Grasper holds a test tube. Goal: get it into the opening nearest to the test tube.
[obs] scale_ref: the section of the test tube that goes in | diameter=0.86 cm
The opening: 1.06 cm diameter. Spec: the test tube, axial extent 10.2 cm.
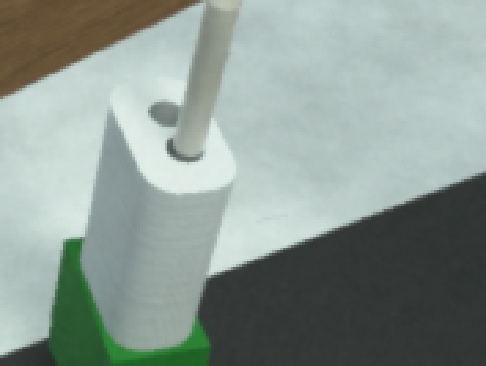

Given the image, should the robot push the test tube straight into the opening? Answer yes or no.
Yes. It's lined up and straight, so guide it straight in.
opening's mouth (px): (185, 149)
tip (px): (188, 146)
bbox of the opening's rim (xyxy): [165, 135, 204, 163]
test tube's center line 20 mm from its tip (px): (201, 91)
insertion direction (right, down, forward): [-0.08, 0.72, 0.69]
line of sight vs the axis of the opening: 47°
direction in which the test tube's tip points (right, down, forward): [-0.08, 0.72, 0.69]
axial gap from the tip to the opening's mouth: 2 mm
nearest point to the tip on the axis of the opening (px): (186, 144)
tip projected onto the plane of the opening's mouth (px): (187, 151)
